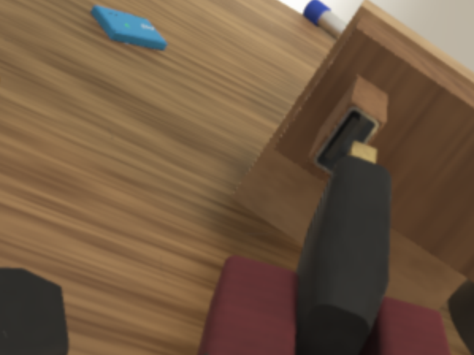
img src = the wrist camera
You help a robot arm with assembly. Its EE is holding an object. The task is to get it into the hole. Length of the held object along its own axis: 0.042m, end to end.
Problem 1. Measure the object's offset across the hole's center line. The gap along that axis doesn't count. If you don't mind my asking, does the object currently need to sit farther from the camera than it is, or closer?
closer
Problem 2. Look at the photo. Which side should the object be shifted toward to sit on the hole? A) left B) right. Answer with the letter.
A
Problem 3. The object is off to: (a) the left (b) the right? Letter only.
b
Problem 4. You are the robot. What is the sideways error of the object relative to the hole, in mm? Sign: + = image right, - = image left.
+2.6 mm
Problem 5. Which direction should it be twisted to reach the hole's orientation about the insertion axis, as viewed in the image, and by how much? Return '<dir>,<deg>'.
clockwise,13
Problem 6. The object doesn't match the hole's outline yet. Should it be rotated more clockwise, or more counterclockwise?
It should be rotated more clockwise.
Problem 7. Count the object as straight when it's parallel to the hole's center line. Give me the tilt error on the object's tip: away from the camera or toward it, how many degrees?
Toward the camera, 6°
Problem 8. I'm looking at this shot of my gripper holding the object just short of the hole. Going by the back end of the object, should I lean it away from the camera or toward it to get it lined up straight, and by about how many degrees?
Toward the camera, 6°
